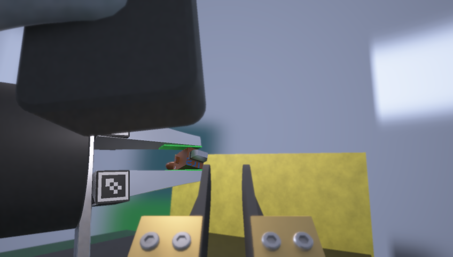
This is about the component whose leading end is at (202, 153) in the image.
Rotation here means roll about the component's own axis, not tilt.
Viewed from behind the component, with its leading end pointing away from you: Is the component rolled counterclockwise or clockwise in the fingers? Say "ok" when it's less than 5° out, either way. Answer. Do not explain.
Counterclockwise

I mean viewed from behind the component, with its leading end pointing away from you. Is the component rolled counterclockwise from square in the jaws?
Yes

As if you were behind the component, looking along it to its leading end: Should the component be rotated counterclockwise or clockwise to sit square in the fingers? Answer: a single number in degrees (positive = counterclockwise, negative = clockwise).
-15

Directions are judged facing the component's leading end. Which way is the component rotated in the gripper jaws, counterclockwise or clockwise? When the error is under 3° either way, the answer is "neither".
Clockwise
